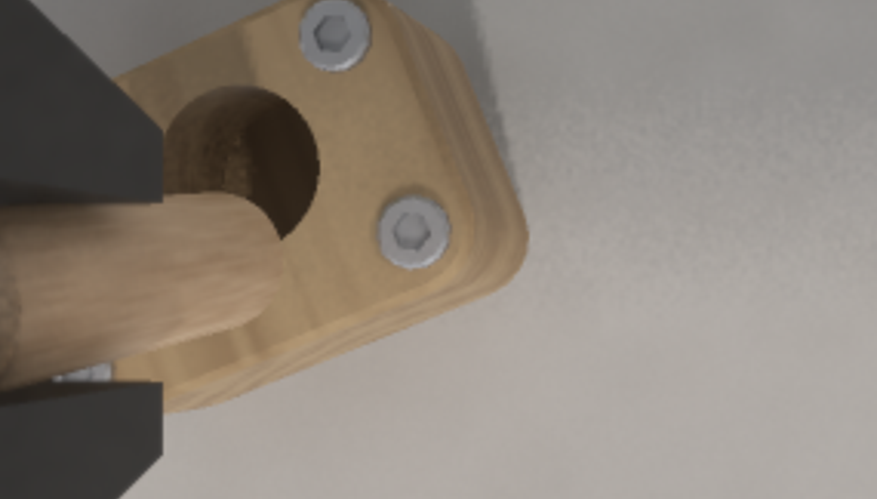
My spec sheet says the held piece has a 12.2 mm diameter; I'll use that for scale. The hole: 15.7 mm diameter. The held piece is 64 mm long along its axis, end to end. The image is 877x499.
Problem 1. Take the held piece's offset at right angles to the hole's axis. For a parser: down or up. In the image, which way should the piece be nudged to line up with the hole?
up
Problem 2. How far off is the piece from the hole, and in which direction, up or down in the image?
8.4 mm down
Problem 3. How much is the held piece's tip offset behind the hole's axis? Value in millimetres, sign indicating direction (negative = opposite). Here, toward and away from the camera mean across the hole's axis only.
-1.7
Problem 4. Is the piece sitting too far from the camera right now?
No
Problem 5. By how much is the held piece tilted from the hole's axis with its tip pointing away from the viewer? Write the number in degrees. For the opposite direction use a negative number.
1
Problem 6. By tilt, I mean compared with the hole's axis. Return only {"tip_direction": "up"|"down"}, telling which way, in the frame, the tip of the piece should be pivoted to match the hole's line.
{"tip_direction": "down"}
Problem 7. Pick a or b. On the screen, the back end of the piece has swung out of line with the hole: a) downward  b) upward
a
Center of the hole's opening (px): x=237, y=169
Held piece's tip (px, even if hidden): x=220, y=260
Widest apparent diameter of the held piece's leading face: 112 px
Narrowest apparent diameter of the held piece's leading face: 106 px
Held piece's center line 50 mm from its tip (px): x=9, y=295
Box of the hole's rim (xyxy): [157, 84, 319, 253]
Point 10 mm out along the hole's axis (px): x=205, y=162
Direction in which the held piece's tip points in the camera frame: [0.31, -0.06, 0.95]
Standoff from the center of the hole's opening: 6.8 mm
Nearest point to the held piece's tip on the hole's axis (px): x=216, y=164
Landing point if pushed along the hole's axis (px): x=241, y=261
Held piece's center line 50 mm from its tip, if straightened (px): x=7, y=246
